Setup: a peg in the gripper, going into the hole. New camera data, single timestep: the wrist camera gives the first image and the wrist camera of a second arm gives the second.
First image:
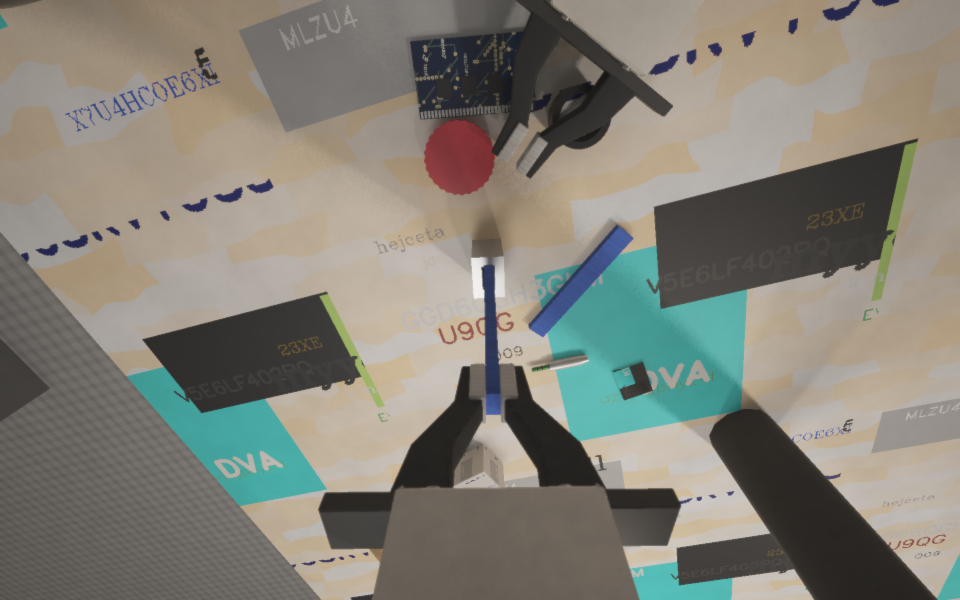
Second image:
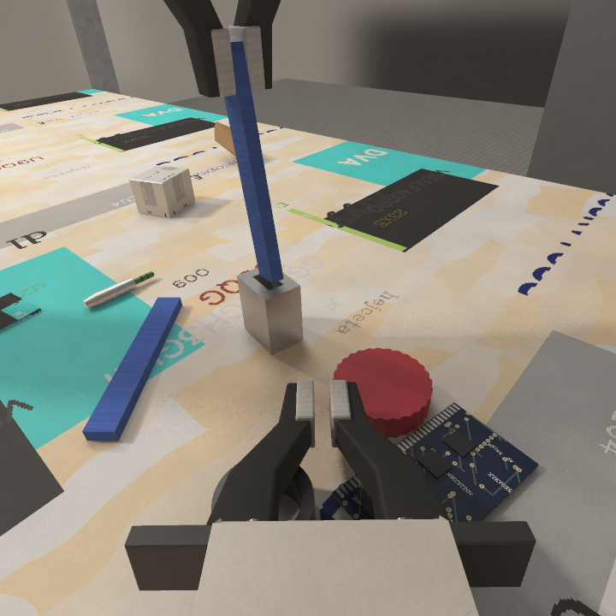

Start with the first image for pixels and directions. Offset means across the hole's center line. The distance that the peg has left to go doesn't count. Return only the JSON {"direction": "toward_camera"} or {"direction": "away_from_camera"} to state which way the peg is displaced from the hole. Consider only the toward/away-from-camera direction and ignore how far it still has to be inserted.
{"direction": "toward_camera"}
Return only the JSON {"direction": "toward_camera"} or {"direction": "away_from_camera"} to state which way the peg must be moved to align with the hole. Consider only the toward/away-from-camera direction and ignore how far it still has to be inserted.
{"direction": "away_from_camera"}
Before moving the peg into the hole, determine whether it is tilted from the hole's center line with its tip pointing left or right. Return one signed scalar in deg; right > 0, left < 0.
1
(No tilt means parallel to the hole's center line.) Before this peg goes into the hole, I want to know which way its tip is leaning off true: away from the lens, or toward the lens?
Toward the lens
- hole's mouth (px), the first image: (488, 278)
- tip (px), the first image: (488, 274)
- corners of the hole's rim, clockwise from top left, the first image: (481, 266), (494, 266), (495, 288), (482, 289)
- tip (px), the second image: (271, 277)
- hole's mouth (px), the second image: (267, 280)
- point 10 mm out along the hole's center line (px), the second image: (265, 262)
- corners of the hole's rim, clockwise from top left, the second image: (253, 276), (266, 271), (283, 284), (269, 290)
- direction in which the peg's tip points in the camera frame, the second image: [0.13, 0.88, 0.46]
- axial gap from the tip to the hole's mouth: 4.0 mm
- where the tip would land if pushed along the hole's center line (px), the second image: (272, 284)
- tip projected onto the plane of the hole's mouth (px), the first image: (488, 271)
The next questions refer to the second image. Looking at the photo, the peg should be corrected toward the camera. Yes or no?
No
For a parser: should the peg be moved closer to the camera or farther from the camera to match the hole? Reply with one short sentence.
It should be moved farther from the camera.
